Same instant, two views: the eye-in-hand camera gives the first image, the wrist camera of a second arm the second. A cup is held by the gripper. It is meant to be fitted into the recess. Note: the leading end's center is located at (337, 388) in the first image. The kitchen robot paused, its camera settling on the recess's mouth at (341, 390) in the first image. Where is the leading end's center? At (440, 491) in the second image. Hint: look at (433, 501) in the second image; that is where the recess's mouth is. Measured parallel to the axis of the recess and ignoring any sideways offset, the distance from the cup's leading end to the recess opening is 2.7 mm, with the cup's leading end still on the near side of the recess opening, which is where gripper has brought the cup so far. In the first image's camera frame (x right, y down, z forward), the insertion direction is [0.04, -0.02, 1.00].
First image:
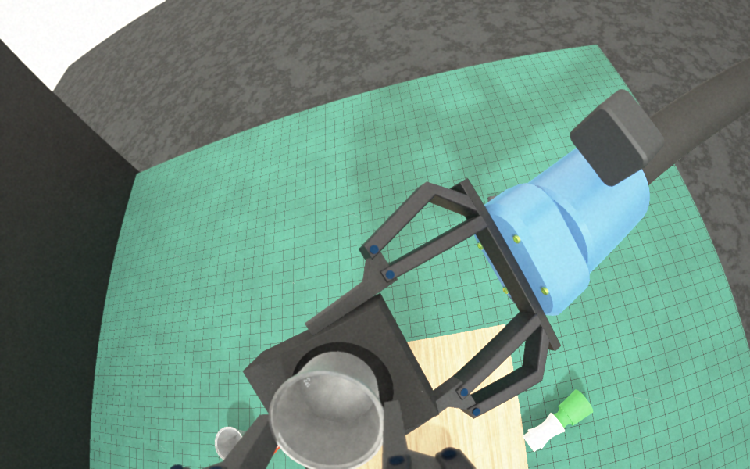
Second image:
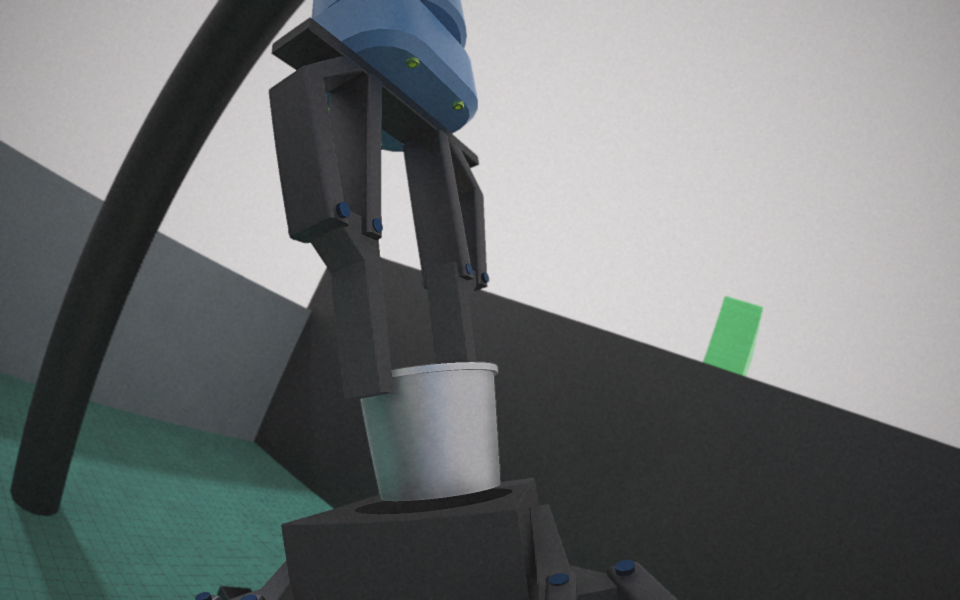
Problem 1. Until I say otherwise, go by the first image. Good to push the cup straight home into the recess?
Yes. It's lined up and straight, so push it straight in.
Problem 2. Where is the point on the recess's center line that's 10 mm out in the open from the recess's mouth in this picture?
(339, 398)
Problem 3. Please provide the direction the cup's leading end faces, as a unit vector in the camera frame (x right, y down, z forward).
[0.04, -0.02, 1.00]
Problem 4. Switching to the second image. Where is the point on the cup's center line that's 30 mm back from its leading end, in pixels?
(428, 400)
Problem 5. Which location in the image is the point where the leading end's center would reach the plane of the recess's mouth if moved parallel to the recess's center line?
(441, 500)
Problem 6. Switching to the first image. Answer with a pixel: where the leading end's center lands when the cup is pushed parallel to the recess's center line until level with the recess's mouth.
(338, 386)
